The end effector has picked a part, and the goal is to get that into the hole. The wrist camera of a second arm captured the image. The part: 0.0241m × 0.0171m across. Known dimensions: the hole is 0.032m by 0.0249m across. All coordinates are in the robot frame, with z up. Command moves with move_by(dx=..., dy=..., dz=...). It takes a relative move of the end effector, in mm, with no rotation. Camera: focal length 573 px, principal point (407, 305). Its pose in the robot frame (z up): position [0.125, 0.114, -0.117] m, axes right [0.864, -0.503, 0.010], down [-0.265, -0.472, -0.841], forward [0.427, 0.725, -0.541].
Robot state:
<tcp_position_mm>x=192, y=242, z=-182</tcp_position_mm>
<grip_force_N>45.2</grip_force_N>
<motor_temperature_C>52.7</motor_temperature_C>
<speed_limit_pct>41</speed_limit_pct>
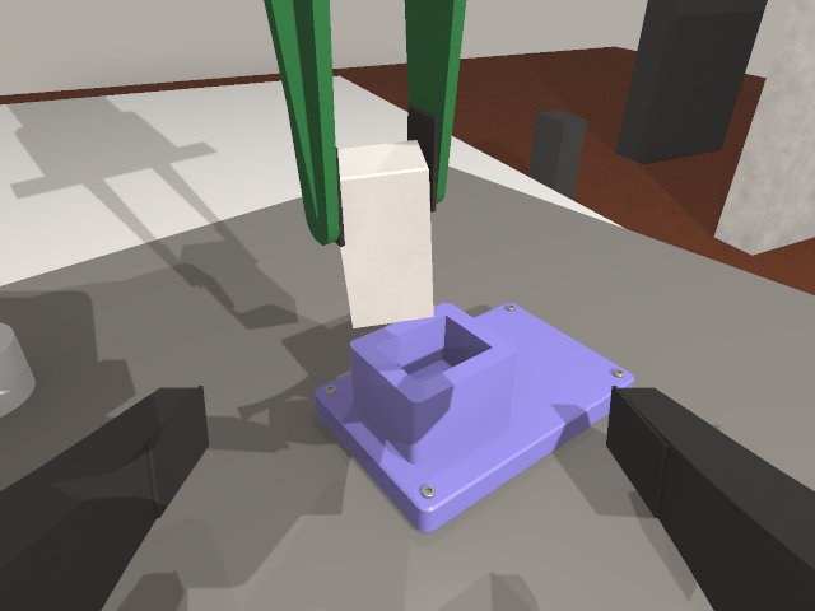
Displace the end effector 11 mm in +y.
move_by(dx=0, dy=11, dz=0)

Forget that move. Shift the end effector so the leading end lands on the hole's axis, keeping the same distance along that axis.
move_by(dx=18, dy=1, dz=0)
